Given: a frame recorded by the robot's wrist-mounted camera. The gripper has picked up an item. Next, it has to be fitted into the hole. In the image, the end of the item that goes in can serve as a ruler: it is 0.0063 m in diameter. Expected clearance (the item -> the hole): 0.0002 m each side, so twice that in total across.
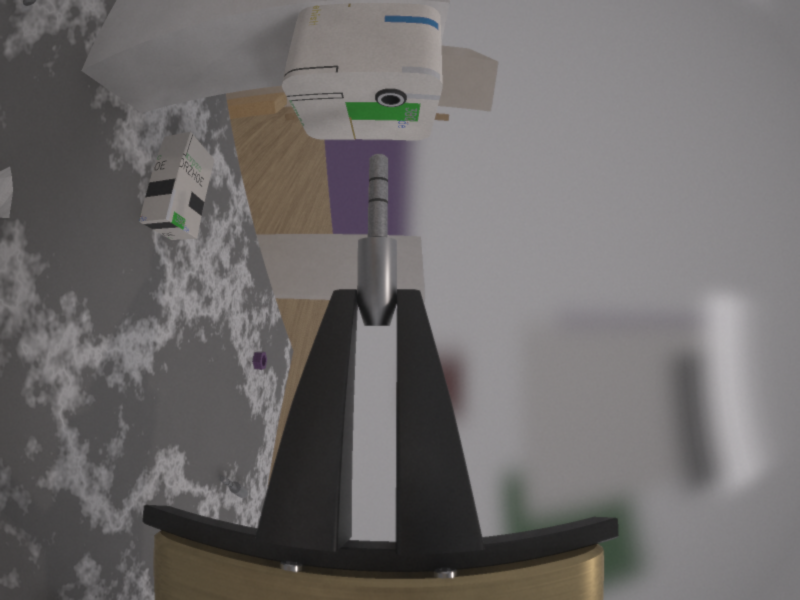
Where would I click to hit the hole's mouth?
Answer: [390, 99]
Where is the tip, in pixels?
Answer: [378, 156]
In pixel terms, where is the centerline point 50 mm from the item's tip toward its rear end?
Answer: [377, 303]
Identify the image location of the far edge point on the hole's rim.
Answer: [390, 104]
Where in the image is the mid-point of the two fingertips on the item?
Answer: [377, 293]
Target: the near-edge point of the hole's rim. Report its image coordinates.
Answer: [391, 94]
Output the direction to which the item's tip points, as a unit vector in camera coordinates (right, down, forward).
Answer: [0.00, -1.00, 0.04]
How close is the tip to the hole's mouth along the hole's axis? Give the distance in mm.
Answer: 20.7 mm
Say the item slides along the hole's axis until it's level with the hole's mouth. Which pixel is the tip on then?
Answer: [381, 106]
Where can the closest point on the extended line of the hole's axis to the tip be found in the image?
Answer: [388, 151]
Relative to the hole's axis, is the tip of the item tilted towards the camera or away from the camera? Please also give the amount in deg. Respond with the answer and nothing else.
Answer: Away, 4 degrees
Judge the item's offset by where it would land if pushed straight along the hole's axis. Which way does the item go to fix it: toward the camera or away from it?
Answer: Toward the camera, 4.6 mm.
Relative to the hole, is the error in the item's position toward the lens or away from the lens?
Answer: Away from the lens
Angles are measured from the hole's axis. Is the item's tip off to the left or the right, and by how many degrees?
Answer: The left, 2°
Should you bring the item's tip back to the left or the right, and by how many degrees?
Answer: The right, 2°
